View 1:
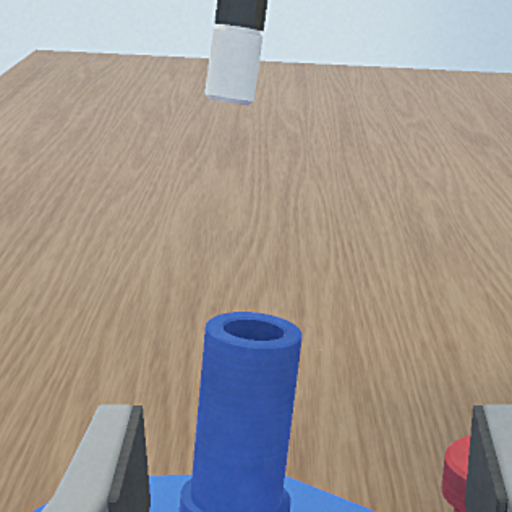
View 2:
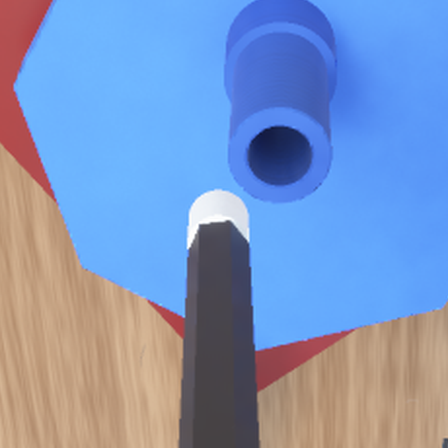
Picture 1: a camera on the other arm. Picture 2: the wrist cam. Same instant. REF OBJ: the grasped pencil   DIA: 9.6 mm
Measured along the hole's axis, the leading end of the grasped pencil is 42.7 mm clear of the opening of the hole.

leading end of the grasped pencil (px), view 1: [228, 102]
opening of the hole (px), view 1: [254, 328]
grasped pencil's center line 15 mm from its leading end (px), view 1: [239, 23]
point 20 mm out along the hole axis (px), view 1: [264, 232]
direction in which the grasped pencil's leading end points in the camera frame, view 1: [-0.15, 0.96, 0.21]
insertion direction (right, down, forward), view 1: [-0.12, 0.93, 0.34]
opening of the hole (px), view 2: [279, 157]
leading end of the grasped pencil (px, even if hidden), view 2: [218, 216]
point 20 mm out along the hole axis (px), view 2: [279, 205]
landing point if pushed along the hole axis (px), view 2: [226, 110]
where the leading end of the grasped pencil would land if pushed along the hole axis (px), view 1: [210, 307]

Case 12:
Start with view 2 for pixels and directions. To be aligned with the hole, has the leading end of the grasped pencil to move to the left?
no

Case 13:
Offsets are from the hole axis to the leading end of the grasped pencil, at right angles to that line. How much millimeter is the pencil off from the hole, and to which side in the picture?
10.2 mm to the left

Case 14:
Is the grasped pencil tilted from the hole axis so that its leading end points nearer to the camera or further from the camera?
further

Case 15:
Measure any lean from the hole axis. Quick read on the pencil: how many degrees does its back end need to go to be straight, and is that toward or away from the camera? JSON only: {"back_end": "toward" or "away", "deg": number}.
{"back_end": "away", "deg": 8}

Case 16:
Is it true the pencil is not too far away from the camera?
Yes

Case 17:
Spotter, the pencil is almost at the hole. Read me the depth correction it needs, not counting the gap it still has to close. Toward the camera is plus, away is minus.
-8.9 mm

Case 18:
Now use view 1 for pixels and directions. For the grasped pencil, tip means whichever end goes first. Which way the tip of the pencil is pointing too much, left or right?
It points too much to the left.

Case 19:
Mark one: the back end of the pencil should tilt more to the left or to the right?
left

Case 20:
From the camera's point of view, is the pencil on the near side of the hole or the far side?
The far side.
